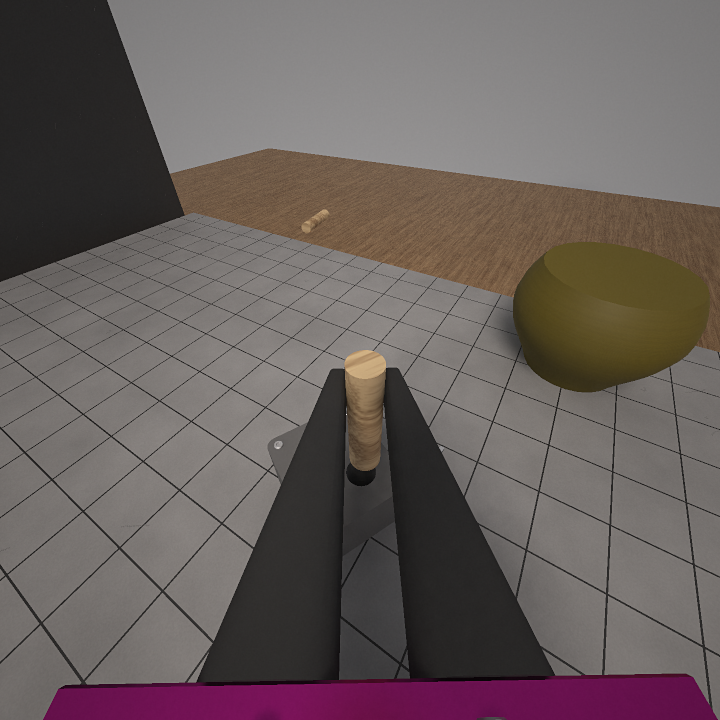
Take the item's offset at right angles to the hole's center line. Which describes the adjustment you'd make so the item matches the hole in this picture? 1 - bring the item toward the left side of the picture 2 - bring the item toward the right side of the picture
1
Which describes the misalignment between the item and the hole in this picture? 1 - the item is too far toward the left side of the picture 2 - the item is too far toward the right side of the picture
2
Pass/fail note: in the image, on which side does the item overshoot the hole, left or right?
Right
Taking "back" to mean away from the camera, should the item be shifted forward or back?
forward
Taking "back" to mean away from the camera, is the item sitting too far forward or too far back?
too far back
